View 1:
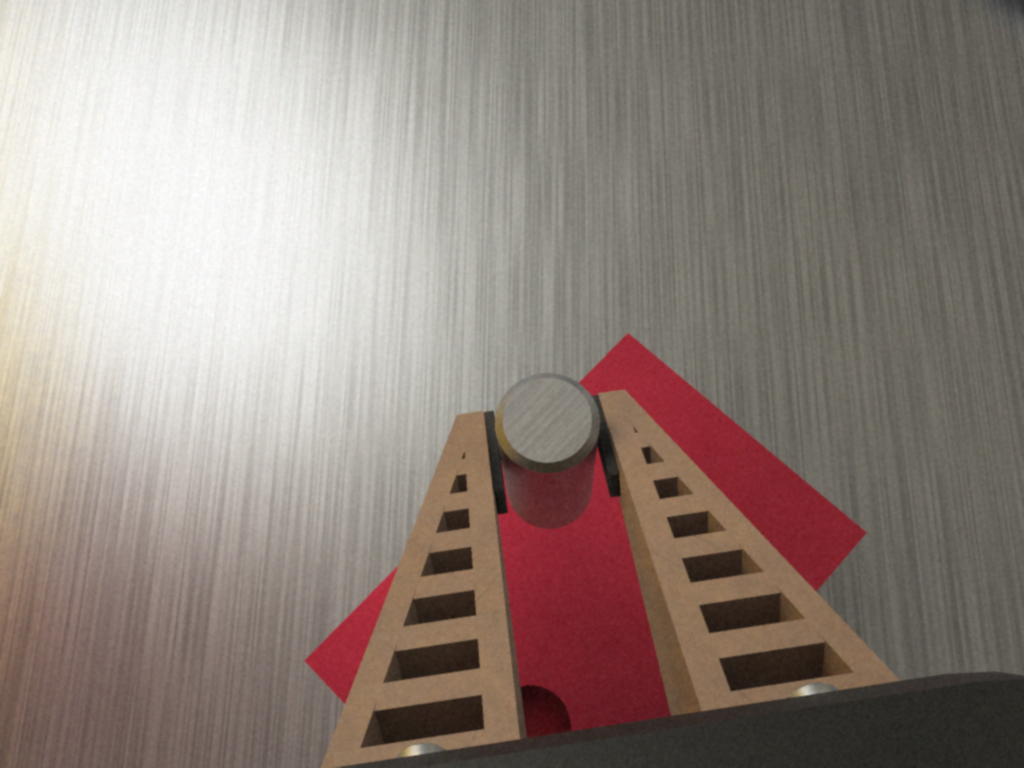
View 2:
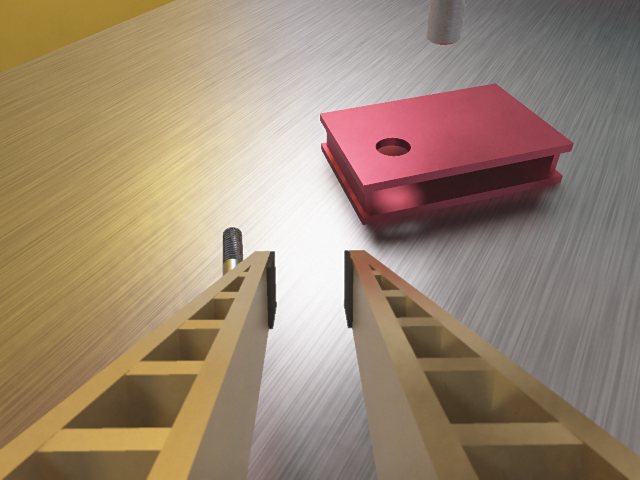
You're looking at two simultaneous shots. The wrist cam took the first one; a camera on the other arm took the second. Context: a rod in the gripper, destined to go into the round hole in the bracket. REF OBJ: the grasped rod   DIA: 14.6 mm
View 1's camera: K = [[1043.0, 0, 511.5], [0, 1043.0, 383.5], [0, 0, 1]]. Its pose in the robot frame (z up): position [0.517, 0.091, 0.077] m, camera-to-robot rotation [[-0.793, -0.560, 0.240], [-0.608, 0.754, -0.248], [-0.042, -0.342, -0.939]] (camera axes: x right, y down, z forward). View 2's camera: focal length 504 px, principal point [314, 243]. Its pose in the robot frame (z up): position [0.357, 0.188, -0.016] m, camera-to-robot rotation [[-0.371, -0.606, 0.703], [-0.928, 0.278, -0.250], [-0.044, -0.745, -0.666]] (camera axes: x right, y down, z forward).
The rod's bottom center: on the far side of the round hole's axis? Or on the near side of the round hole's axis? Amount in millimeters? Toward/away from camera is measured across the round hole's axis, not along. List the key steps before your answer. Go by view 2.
Bottom at [442, 39], round hole at [393, 146]
Gap along the axis ≈ 34.4 mm
Pushed straight in, it lands at [433, 111]
Its miss has a component of 37.1 px to the far side
Scale that way ≈ 1.08 px/mm
Offset = 37.1 / 1.08 = 34.4 mm
So: far side, 34.4 mm
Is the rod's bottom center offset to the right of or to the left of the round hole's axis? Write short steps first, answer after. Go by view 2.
Bottom at [442, 39], round hole at [393, 146]
Gap along the axis ≈ 34.4 mm
Pushed straight in, it lands at [433, 111]
Its miss has a component of 37.1 px right
Scale that way ≈ 2.21 px/mm
Offset = 37.1 / 2.21 = 16.8 mm
So: right
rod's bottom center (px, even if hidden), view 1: [549, 488]
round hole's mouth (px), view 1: [530, 727]
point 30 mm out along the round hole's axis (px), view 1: [526, 720]
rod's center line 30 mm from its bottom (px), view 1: [547, 437]
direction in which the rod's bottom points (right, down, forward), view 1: [0.04, 0.34, 0.94]
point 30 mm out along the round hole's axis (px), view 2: [397, 81]
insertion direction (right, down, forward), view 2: [0.04, 0.75, 0.67]
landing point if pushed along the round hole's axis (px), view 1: [550, 530]
